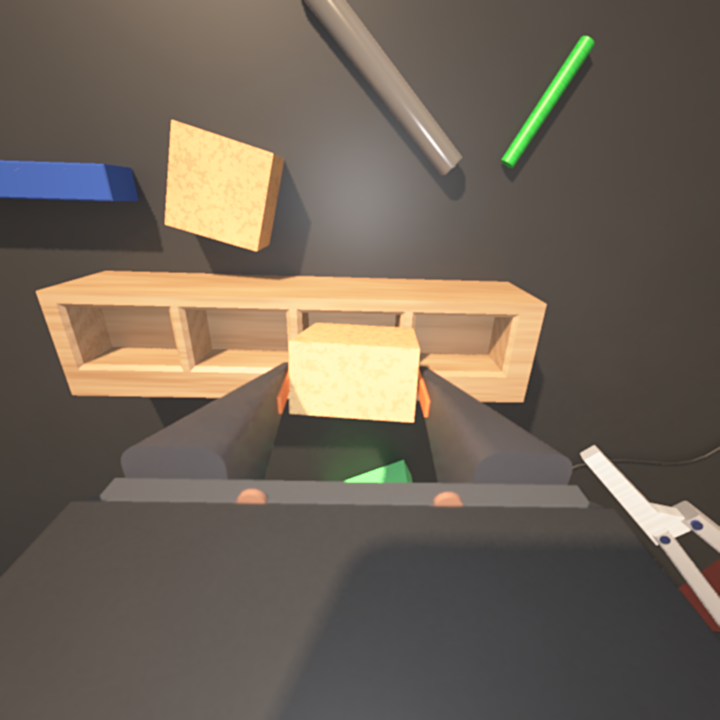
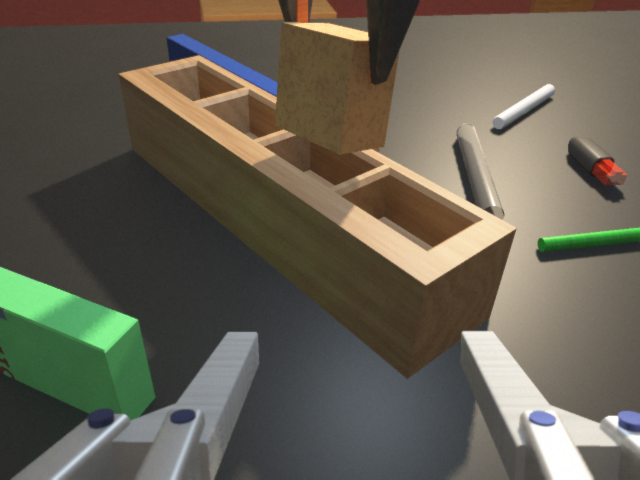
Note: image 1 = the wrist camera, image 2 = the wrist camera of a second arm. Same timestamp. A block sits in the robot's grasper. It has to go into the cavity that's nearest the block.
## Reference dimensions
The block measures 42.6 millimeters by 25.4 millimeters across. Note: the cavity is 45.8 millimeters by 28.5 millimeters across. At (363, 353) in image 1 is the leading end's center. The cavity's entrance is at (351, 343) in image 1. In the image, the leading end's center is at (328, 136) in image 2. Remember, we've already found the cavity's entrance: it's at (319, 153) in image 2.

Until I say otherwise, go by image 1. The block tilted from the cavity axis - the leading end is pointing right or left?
right
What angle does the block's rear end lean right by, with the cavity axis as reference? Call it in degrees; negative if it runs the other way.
-5.5
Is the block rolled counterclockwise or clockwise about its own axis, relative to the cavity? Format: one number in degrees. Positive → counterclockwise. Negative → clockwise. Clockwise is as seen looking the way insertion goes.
-0.6
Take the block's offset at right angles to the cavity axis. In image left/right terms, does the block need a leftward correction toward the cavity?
Yes
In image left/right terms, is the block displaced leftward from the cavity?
No
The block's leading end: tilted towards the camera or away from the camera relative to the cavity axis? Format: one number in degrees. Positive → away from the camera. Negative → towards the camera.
10.0
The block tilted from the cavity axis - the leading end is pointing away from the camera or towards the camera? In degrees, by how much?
10.0° away
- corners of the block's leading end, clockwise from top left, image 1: (316, 322), (413, 328), (408, 383), (315, 377)
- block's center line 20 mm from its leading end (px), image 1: (358, 365)
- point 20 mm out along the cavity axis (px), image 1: (350, 361)
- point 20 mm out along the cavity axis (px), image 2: (321, 111)
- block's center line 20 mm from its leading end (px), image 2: (333, 89)
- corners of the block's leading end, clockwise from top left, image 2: (274, 125), (318, 120), (384, 147), (339, 154)
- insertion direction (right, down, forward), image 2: [-0.04, 0.79, 0.61]
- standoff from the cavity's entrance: 10.7 mm
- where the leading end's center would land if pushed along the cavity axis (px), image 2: (327, 158)
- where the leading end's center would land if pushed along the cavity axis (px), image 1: (362, 344)
